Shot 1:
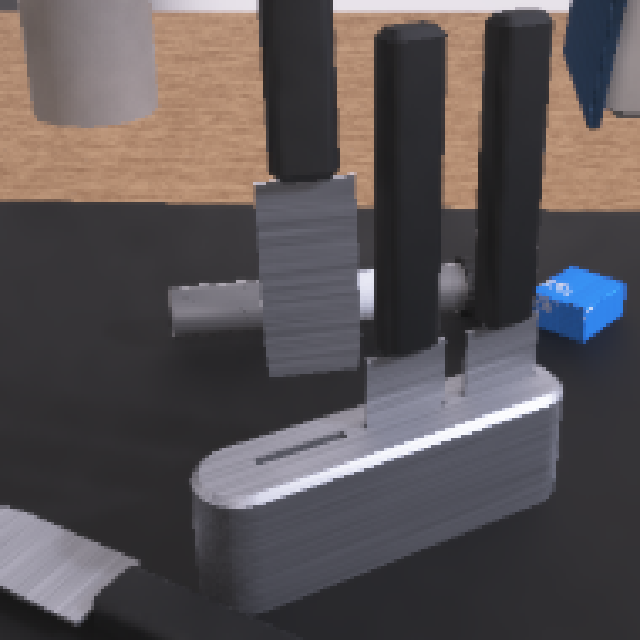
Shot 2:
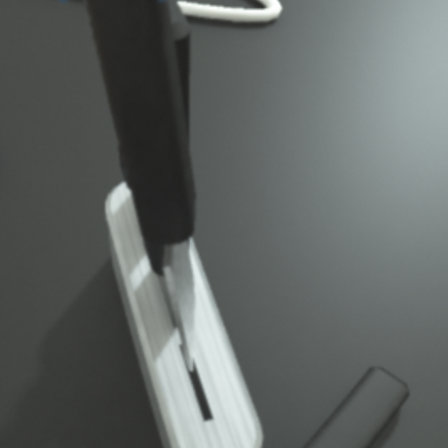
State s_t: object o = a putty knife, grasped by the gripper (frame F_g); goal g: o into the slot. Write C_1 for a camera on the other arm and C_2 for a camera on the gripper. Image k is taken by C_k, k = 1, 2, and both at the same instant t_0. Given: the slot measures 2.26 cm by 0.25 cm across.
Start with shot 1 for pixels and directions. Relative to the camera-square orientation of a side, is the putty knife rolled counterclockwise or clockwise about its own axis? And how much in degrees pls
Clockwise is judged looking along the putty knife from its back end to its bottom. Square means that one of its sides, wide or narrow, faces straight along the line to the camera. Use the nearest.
counterclockwise, 8°

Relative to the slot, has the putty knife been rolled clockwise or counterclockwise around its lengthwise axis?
clockwise

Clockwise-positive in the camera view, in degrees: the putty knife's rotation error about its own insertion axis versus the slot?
18°

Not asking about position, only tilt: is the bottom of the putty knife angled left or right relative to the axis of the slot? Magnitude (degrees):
right, 1°

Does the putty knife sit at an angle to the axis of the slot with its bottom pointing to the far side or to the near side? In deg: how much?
near side, 6°

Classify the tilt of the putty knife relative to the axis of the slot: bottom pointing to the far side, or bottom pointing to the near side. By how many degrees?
near side, 6°

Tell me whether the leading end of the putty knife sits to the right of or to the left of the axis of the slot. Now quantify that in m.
right, 0.004 m

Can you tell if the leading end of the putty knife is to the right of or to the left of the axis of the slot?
right

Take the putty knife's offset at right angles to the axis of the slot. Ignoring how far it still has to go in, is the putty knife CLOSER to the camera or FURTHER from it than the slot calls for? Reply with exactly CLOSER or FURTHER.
FURTHER

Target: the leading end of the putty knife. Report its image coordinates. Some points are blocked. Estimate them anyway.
(314, 372)

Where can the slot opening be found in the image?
(301, 448)

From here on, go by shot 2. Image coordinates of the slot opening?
(195, 381)

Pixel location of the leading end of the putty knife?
(192, 333)

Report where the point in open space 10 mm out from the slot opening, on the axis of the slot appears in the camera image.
(196, 363)

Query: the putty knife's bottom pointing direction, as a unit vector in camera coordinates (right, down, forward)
[0.10, 0.75, 0.65]

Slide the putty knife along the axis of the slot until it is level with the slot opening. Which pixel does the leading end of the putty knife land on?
(192, 367)

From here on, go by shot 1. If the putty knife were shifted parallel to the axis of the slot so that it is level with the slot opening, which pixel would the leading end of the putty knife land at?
(316, 443)

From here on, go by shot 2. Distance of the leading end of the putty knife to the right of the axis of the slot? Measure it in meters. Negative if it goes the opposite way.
-0.001

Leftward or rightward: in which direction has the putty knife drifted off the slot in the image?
Leftward

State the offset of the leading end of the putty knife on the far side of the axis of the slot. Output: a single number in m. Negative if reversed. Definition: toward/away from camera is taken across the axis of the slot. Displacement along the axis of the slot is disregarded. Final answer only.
0.004

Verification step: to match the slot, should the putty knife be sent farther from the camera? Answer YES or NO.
NO
